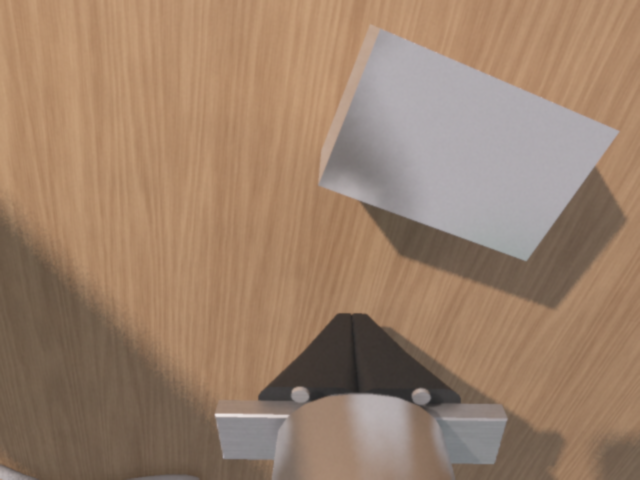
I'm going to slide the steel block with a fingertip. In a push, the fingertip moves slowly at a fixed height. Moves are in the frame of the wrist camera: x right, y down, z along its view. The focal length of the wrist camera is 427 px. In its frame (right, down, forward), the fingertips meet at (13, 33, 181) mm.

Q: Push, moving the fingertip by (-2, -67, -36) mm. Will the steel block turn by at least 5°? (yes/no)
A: yes
